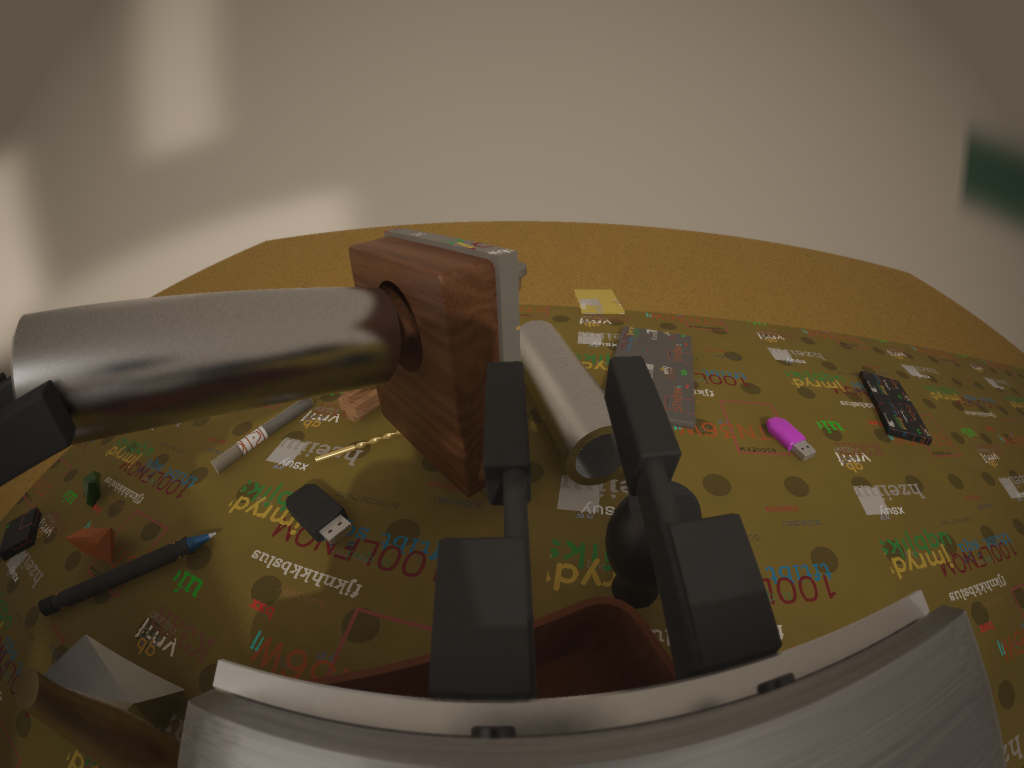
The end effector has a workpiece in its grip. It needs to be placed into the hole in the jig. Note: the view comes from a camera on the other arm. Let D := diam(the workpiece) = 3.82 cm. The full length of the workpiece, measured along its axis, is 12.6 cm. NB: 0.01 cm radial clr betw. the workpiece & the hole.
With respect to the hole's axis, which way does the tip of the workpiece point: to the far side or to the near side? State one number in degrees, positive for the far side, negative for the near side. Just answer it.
14

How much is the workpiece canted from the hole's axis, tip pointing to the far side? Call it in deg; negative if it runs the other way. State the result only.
14

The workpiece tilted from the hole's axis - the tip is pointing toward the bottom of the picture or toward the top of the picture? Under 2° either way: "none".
Down

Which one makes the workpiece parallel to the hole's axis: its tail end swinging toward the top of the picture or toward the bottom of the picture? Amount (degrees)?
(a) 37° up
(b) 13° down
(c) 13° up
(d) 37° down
b

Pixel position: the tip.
x=372, y=336

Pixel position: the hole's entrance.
x=397, y=327

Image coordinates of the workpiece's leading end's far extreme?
x=349, y=342

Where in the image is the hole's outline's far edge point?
x=382, y=332

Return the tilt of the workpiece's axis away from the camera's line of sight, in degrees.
59°

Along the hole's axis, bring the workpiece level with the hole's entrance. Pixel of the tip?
x=397, y=327
